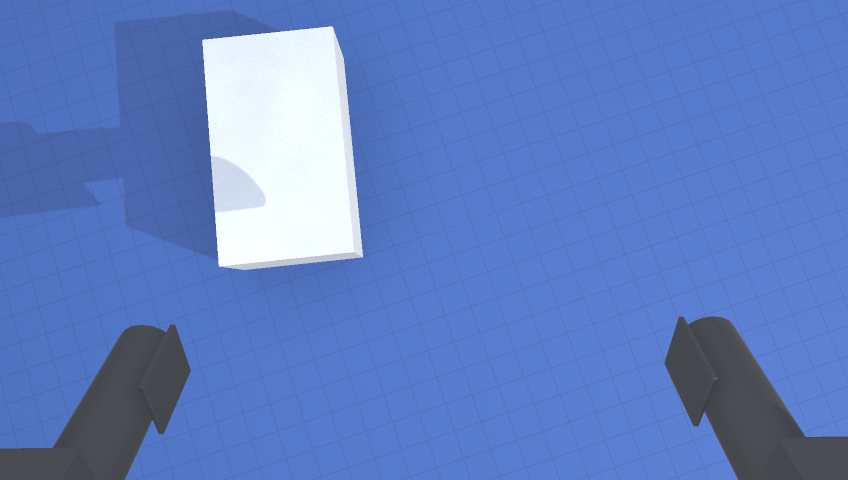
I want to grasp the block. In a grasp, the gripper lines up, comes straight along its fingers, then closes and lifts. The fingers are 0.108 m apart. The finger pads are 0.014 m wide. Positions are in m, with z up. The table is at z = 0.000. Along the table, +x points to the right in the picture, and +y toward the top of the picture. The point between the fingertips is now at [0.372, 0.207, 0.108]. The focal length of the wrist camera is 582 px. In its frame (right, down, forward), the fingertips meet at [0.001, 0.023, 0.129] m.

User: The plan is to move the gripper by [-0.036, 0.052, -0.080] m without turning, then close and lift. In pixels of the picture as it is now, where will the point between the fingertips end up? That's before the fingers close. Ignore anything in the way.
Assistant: [329, 183]

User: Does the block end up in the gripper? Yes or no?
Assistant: Yes

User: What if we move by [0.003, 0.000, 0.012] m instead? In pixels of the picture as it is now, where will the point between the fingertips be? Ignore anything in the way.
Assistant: [444, 348]

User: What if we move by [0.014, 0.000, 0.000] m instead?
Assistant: [489, 343]

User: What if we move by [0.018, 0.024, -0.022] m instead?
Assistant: [494, 245]

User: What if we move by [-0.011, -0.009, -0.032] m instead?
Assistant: [387, 366]

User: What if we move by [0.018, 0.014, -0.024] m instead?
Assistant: [495, 281]

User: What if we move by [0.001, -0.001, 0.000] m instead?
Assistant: [432, 347]
